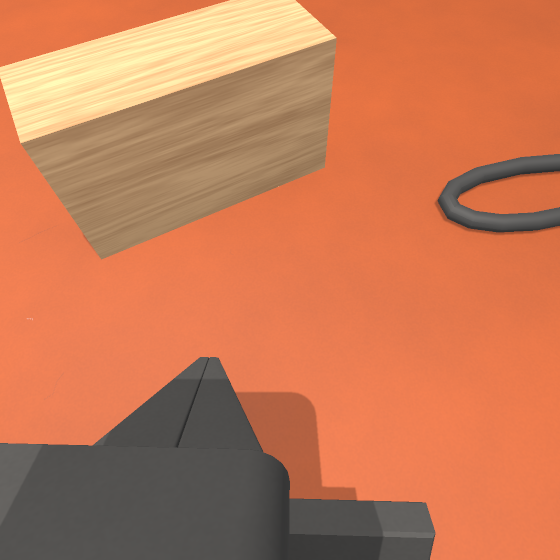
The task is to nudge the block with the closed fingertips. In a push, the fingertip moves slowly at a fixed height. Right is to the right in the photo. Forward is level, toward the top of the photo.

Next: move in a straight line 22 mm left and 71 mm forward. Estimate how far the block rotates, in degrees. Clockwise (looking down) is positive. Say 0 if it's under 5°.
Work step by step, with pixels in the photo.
The push goes from (210, 366) to (165, 176).
In the photo, it goes mostly up.
The center of mass is at (188, 126). Projected to the push's height, it's at (195, 153).
The push's line passes left of the center of mass.
Pushing up, left of the center of mass, turns it clockwise.
Answer: 13

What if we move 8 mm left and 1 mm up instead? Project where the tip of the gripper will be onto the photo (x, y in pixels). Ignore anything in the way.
(181, 366)

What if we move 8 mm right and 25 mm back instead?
(235, 465)

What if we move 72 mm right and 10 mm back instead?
(484, 400)

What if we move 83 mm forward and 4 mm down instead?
(230, 161)

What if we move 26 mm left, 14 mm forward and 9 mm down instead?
(135, 333)
